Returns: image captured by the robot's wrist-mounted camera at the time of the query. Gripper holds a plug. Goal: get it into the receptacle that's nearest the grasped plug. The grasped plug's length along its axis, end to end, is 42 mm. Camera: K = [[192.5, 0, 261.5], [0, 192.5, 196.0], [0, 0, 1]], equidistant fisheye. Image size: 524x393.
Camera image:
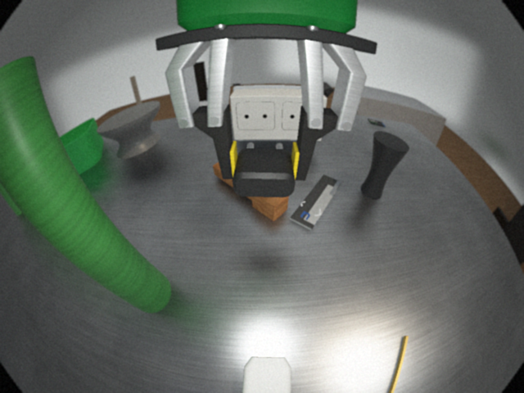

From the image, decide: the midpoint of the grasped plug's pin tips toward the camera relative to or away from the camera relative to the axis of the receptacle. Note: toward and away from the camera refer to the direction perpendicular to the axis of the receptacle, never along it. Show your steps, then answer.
Tip at (265, 145), receptacle at (255, 116)
Gap along the axis ≈ 79.5 mm
Pushed straight in, it lands at (266, 107)
Its miss has a component of 9.5 px toward the camera
Scale that way ≈ 0.89 px/mm
Offset = 9.5 / 0.89 = 10.7 mm
=> Toward
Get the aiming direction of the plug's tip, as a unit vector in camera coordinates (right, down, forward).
[0.03, -0.71, 0.70]
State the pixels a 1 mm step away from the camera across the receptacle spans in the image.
0.9
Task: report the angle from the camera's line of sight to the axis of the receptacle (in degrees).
21°
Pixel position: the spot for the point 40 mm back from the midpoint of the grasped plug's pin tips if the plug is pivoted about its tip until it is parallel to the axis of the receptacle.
(263, 184)
